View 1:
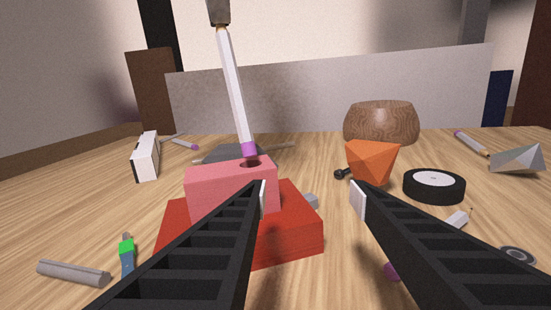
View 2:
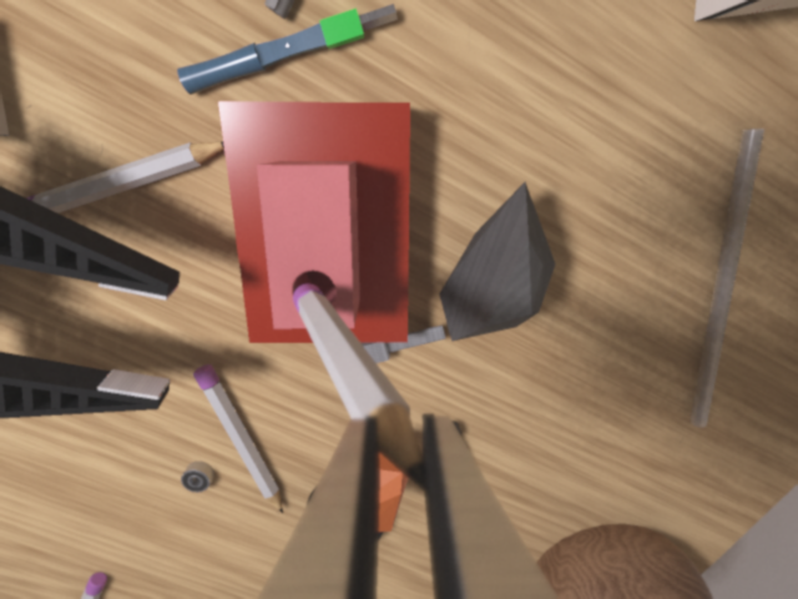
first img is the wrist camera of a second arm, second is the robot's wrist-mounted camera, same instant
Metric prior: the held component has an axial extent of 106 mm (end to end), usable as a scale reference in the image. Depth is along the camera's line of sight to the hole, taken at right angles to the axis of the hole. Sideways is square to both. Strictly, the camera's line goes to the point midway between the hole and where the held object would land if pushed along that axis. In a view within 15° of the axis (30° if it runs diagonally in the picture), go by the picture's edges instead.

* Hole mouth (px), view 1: [250, 163]
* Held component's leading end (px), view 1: [250, 157]
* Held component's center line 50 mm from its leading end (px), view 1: [234, 87]
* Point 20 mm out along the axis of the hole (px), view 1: [247, 136]
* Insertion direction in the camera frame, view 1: [0.08, 0.94, 0.32]
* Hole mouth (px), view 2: [314, 291]
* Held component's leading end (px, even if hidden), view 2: [307, 297]
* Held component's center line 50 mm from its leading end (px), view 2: [338, 347]
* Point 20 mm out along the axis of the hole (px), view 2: [304, 311]
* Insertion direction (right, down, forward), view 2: [-0.02, -0.34, 0.94]
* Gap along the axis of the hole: 5.3 mm
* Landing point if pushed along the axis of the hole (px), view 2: [309, 292]
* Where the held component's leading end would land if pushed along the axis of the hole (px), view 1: [251, 164]
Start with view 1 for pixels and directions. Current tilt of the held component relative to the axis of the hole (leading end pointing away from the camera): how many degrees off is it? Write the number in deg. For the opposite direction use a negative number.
-19.1
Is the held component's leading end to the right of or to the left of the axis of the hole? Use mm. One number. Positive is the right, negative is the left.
0.6
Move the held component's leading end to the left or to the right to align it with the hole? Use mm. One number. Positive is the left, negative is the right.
0.6
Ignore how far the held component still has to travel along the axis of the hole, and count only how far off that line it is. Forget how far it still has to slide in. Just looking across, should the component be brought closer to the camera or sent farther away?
farther away
